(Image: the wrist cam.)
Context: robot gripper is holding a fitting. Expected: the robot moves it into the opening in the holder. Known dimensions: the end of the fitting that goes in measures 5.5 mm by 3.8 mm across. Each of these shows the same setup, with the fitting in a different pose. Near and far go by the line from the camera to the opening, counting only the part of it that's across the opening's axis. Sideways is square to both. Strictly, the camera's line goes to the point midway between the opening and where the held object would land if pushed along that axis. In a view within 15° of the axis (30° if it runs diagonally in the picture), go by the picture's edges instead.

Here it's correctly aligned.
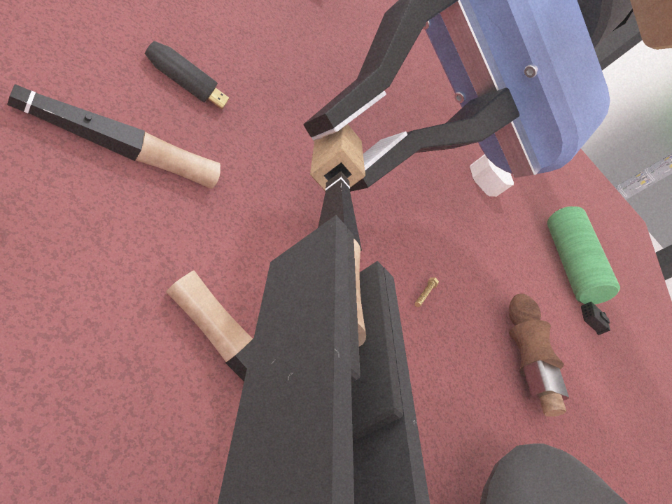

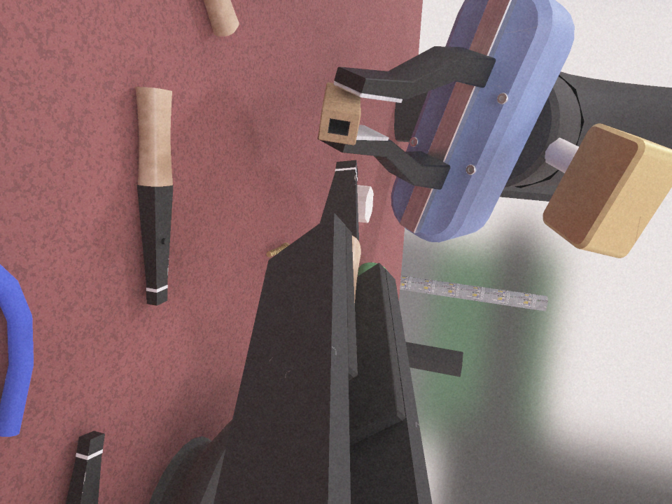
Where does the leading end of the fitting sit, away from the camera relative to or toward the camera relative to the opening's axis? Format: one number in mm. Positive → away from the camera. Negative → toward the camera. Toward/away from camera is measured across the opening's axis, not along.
0.2
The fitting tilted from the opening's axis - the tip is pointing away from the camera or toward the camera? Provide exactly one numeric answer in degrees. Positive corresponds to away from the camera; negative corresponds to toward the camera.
-3.3
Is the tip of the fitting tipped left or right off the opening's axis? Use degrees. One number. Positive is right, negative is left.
2.0
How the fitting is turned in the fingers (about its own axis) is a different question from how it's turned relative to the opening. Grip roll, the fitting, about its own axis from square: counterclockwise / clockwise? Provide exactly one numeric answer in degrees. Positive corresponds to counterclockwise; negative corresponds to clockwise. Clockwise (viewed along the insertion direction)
-31.3
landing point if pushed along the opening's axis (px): (349,128)
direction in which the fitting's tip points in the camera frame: [0.08, -0.62, 0.78]

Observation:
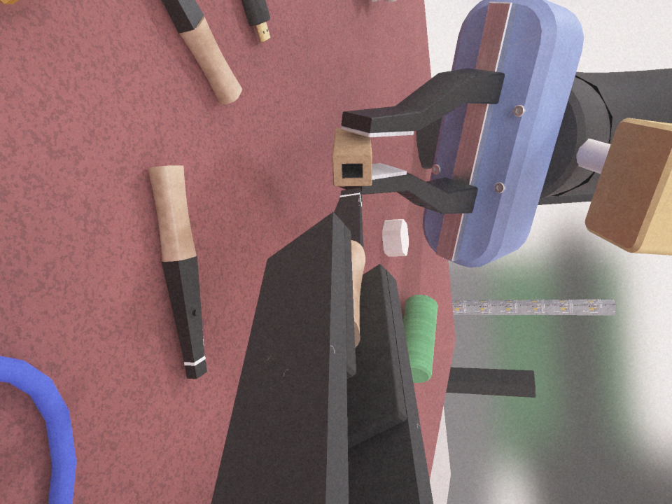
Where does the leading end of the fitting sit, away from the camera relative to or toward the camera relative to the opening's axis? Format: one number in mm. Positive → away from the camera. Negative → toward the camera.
0.0
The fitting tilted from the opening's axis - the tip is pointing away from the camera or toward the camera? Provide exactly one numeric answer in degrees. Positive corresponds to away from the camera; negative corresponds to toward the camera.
2.9
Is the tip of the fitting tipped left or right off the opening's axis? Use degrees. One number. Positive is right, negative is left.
3.1
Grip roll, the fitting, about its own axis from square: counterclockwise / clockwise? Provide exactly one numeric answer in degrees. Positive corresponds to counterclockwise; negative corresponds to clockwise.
-28.2
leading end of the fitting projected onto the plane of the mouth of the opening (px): (352,170)
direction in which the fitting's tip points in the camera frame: [0.09, -0.47, 0.88]

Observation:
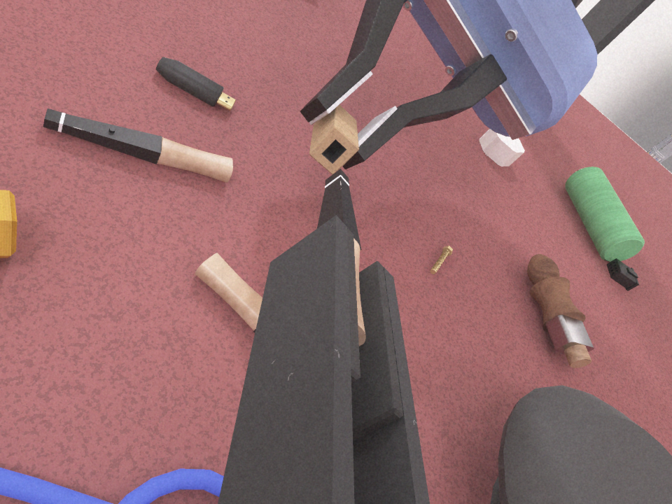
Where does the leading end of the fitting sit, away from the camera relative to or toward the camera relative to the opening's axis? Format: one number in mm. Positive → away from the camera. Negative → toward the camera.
-0.4
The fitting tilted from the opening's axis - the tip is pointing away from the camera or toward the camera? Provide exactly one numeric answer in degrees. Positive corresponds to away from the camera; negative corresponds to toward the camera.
-0.9
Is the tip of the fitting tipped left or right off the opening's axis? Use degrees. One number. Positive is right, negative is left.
-0.1
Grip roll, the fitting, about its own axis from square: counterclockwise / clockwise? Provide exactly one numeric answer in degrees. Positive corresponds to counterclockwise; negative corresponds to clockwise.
0.0
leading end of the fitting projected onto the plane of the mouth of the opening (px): (337,150)
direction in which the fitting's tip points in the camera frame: [0.01, -0.55, 0.83]

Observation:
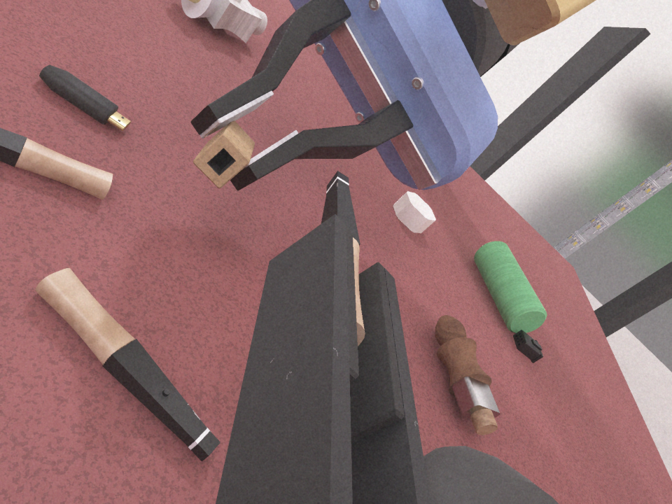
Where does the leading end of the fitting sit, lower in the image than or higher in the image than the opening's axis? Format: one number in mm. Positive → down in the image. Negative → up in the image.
4.5
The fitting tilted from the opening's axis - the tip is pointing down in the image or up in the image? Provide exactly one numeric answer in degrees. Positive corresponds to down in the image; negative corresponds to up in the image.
-9.5
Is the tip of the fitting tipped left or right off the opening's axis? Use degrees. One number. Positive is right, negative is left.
6.2
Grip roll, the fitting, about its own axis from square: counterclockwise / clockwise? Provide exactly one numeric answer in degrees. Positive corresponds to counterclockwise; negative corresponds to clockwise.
17.0
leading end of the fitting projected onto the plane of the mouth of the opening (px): (334,174)
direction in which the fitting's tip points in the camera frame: [0.01, -0.54, 0.84]

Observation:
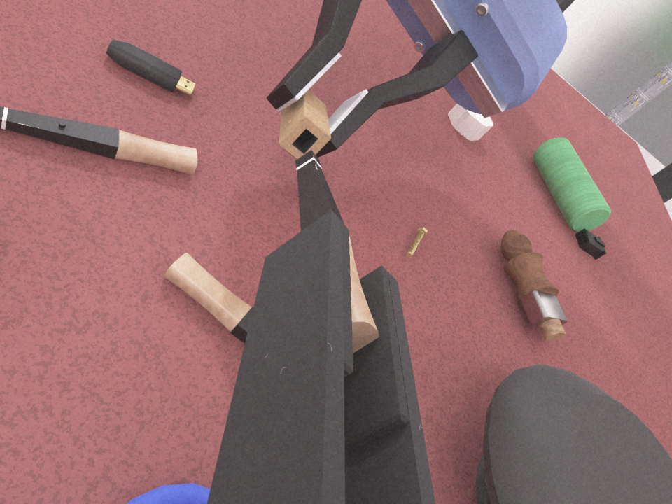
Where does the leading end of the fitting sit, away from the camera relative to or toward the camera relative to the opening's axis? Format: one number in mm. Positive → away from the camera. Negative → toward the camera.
-1.8
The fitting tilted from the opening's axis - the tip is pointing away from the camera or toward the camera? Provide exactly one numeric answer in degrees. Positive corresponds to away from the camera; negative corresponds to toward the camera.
-3.9
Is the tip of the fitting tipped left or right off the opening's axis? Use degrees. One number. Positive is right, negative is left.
-5.2
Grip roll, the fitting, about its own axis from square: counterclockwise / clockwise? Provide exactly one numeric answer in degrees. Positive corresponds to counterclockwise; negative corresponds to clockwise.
-6.2
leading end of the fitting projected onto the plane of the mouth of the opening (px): (305,135)
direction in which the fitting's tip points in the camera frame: [-0.16, -0.63, 0.76]

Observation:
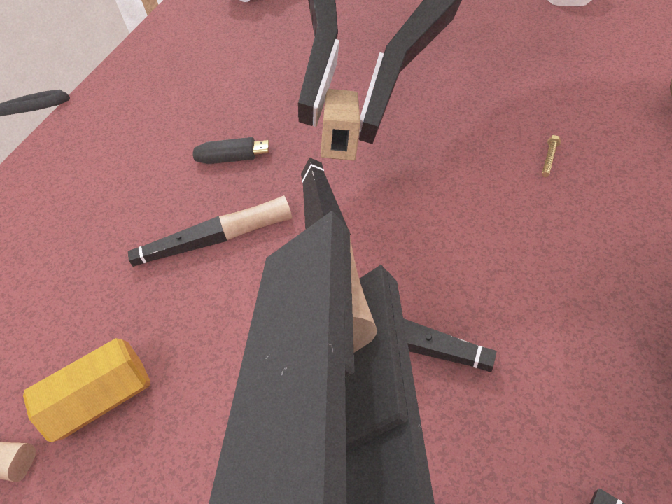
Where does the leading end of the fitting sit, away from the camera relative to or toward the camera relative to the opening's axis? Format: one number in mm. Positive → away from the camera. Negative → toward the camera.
2.6
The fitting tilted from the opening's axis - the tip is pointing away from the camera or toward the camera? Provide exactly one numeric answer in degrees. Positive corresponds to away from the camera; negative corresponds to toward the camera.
-0.7
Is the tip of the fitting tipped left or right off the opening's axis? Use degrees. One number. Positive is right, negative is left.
-9.0
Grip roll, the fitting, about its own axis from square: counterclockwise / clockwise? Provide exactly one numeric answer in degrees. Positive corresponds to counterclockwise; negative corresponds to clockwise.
23.6
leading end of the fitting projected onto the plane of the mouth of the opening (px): (313,146)
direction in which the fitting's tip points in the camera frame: [-0.14, -0.60, 0.79]

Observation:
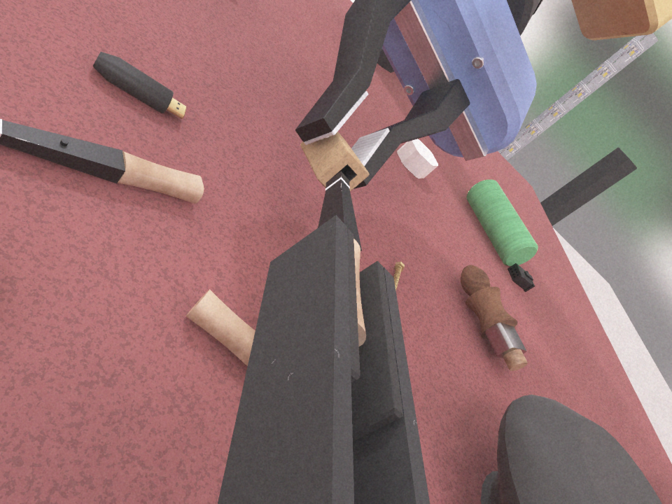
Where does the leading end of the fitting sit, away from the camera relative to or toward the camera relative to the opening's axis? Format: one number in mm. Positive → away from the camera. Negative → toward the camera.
-3.8
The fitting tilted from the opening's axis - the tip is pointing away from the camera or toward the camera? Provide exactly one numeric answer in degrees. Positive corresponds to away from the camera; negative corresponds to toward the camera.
7.9
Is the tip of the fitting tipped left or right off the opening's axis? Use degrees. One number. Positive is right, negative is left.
12.0
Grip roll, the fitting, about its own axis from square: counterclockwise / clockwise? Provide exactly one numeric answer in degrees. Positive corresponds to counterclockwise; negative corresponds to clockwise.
0.0
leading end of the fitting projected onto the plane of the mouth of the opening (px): (331,171)
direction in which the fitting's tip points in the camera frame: [0.01, -0.54, 0.84]
